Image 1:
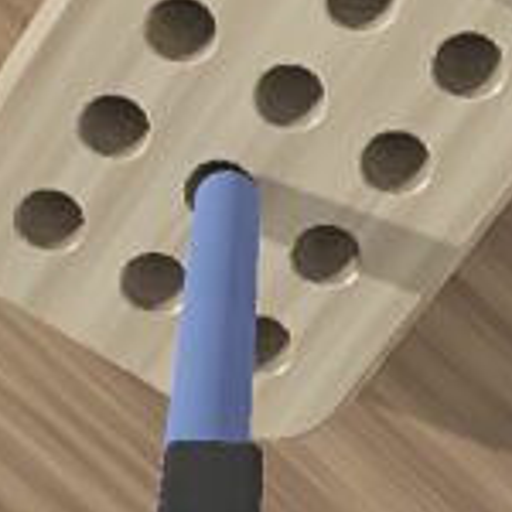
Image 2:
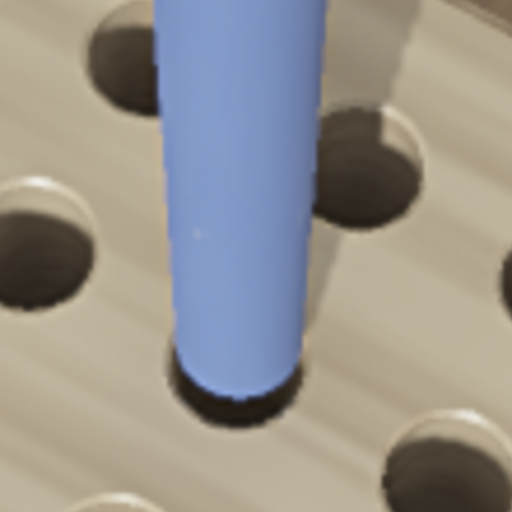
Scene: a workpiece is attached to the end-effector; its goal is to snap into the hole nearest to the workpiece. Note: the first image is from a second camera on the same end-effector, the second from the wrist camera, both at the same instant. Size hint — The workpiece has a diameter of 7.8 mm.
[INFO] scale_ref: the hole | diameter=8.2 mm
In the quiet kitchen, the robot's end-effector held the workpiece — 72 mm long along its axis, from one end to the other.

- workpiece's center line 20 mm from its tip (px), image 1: (220,292)
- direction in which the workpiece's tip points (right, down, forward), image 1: [-0.01, -0.28, 0.96]
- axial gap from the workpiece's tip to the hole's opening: 1.2 mm
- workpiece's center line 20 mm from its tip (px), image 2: (239,185)
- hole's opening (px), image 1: (221,193)
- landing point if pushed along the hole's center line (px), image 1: (229,194)
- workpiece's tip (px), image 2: (239,339)
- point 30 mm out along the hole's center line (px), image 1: (192,337)
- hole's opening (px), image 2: (238,361)
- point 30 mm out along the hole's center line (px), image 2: (237,146)
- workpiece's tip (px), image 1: (228,199)
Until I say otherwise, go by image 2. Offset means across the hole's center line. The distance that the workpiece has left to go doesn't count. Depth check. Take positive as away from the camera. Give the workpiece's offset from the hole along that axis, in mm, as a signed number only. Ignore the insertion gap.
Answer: +0.9
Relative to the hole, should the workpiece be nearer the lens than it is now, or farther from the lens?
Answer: Nearer
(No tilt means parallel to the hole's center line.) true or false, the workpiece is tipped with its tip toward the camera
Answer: true
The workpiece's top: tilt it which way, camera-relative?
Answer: Toward the camera.
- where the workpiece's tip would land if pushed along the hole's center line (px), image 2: (239,347)
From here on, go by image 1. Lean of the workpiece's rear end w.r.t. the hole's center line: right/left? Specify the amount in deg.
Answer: 3 degrees right
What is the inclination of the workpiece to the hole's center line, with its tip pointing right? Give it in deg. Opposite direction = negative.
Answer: -3
